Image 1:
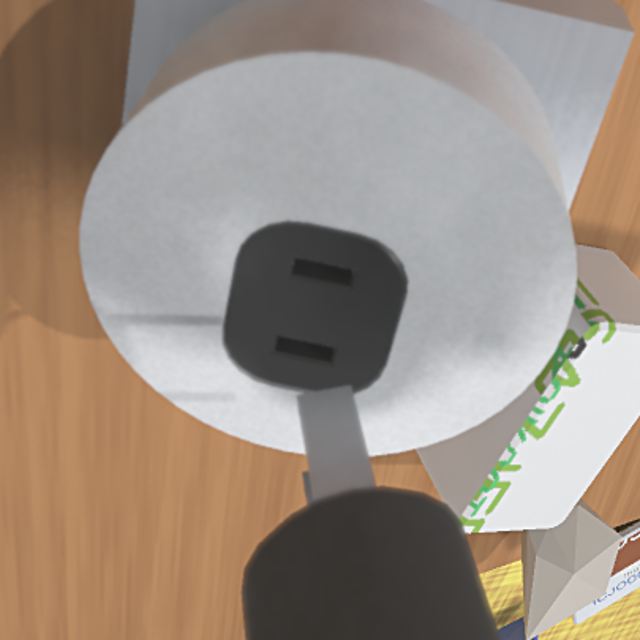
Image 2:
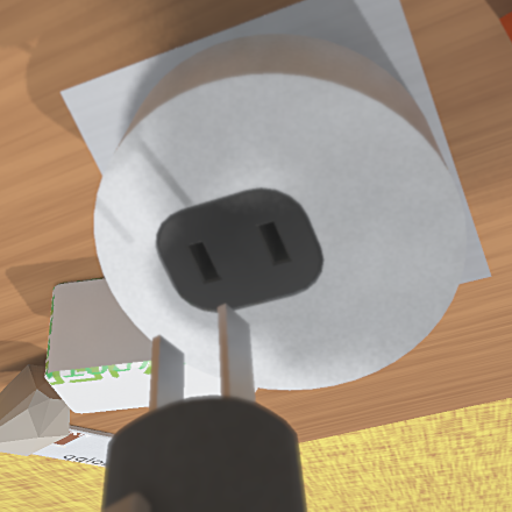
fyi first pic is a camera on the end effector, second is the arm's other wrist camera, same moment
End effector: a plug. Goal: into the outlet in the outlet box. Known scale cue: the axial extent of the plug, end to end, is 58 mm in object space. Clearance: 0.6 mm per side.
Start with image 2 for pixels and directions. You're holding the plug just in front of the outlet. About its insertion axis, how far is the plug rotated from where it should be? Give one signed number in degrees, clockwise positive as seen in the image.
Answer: -13°
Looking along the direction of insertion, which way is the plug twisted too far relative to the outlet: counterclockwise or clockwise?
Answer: counterclockwise
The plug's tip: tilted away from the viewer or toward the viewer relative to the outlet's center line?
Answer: Toward
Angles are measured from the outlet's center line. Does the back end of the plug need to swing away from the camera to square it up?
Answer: No
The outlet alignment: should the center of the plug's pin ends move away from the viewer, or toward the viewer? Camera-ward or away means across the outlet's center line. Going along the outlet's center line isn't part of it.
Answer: Toward
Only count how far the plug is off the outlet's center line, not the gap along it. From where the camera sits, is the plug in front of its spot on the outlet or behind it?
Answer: behind
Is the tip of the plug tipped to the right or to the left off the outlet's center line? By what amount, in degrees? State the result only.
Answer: 10° left
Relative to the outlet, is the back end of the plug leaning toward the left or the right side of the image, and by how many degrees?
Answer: Toward the right side, 10 degrees
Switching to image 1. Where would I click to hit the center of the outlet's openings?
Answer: (312, 313)
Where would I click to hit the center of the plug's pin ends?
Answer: (325, 431)
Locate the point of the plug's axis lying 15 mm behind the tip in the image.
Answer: (349, 545)
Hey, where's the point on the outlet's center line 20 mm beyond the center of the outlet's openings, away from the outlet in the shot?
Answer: (288, 439)
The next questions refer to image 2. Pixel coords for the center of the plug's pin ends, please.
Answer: (200, 329)
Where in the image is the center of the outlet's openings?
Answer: (238, 253)
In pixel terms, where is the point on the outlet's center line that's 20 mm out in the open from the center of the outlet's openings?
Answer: (226, 335)
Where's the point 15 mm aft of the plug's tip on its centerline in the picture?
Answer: (201, 422)
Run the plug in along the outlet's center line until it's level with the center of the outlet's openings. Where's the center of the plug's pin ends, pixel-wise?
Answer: (209, 284)
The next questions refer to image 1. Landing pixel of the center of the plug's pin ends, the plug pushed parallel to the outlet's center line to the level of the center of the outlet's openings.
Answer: (336, 362)
